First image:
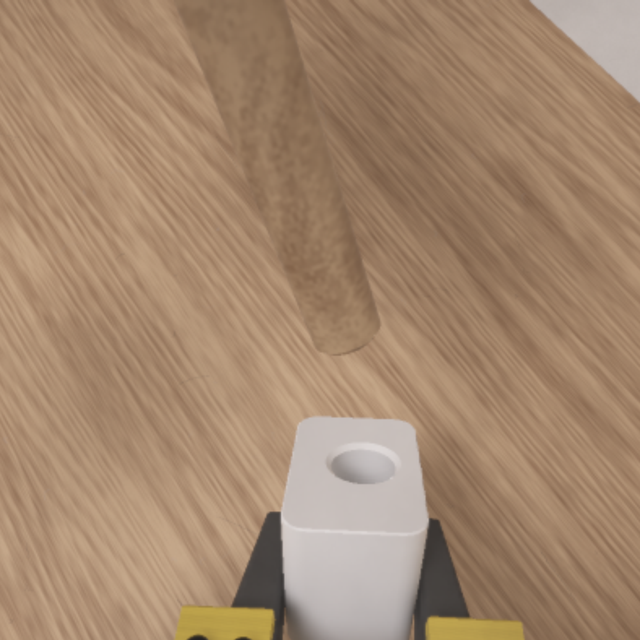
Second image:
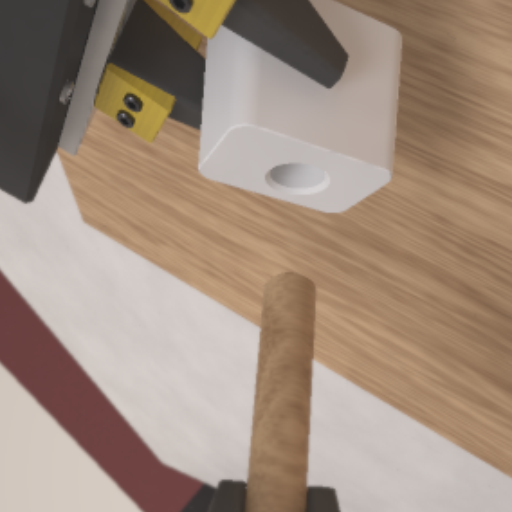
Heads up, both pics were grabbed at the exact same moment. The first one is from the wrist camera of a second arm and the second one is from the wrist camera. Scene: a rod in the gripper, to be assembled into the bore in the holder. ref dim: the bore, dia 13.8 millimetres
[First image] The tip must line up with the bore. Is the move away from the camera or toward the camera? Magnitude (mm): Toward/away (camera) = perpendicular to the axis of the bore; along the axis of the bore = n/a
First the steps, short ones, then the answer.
The first image: tip at [348, 338], bore at [363, 462]
The second image: tip at [290, 286], bore at [297, 179]
Let g be the gap along the axis, d the offset away from the first image's camera, and s the offset to the right in the first image
s ≈ -4.0 mm
In the first image it looks 22.0 mm out along the axis: 0.84 g + 0.55 d + 0.01 s = 22.0
In the second image it looks 0.1 mm across the axis (right is positive): 0.89 d - 0.46 s = 0.1
Solving: g = 27.5 mm, d = -2.0 mm
So: Away, 2.0 mm
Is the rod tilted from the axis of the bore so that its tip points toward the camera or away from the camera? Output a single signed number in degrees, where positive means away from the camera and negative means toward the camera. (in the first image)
10
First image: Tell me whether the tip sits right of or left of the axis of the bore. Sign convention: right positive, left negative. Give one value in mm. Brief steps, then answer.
Tip at [348, 338], bore at [363, 462]
Gap along the axis ≈ 27.7 mm
Pushed straight in, it lands at [344, 466]
Its miss has a component of 19.1 px left
Scale that way ≈ 4.74 px/mm
Offset = 19.1 / 4.74 = 4.0 mm
So: -4.0
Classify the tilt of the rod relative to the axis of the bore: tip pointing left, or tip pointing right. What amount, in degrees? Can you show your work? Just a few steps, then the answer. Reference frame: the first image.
Tip at [348, 338]
30 mm back along its center line: [285, 158]
If it were straight, that would be at [356, 139]
The difference has a component of 68.3 px left
At about 6.92 px/mm, that's 68.3 / 6.92 = 9.9 mm
Its back end leans asin(9.9 / 30) = 19° that way, so its tip points right
So: Right, 19 deg
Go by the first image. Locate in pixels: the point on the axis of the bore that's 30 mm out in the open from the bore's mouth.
[372, 322]
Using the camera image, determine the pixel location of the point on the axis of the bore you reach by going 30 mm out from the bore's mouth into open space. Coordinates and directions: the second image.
[288, 301]
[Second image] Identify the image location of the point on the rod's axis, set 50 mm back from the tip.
[277, 481]
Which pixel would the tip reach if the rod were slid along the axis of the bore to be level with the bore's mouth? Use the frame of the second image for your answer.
[298, 170]
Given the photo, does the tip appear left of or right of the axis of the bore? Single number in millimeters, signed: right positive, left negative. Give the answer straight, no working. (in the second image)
0.1
